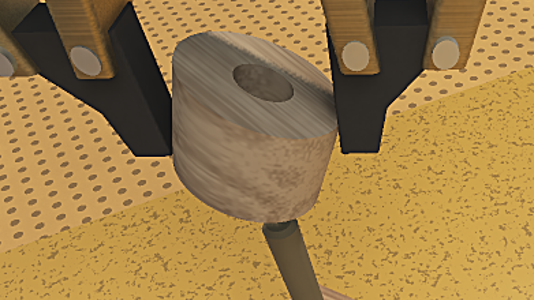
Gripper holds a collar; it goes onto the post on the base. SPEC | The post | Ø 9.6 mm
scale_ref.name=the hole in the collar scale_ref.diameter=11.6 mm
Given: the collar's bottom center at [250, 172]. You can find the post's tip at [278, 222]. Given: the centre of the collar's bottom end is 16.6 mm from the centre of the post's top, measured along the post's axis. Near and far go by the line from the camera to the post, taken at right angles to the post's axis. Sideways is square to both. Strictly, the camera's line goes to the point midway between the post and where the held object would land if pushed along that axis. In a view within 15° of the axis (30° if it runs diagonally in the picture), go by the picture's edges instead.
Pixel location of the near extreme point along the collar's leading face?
[266, 223]
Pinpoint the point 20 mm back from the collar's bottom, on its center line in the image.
[263, 88]
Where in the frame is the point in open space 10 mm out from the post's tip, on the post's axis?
[266, 191]
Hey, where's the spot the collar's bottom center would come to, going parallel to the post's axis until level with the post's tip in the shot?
[271, 226]
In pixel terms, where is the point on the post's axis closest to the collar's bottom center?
[257, 168]
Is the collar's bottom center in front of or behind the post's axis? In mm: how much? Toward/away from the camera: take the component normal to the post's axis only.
In front, 0.6 mm
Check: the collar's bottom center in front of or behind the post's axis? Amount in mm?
In front, 0.6 mm
